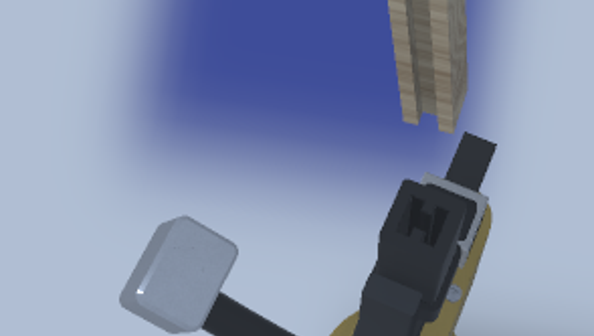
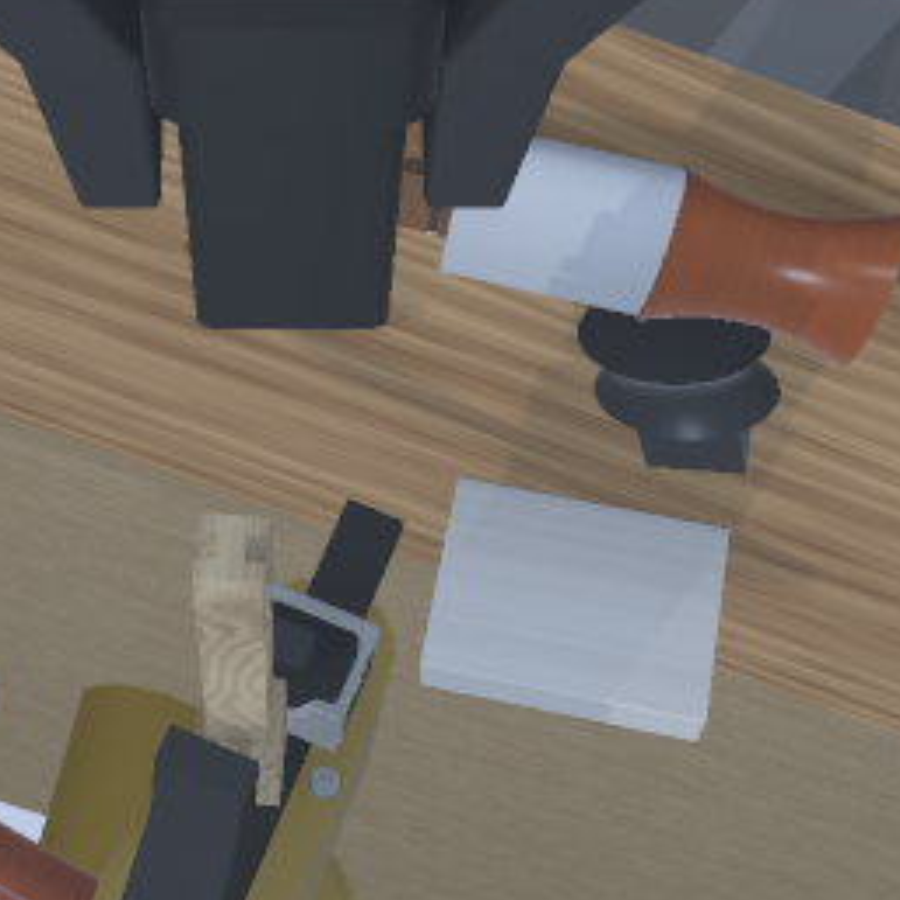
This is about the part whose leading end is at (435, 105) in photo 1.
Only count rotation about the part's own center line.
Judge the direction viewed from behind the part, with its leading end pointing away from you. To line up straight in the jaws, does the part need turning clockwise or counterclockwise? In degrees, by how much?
counterclockwise, 18°
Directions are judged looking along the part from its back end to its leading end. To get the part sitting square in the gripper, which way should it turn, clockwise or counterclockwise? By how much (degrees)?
counterclockwise, 18°
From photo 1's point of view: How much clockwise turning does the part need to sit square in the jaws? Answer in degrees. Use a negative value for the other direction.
-18
